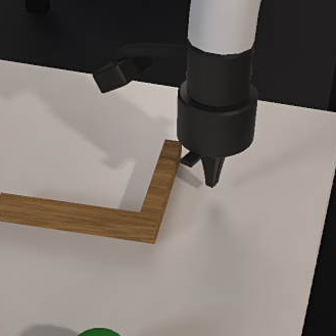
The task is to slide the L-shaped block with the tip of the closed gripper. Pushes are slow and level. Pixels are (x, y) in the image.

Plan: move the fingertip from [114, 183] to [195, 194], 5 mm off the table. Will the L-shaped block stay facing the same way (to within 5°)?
No.

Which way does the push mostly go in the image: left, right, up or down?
right
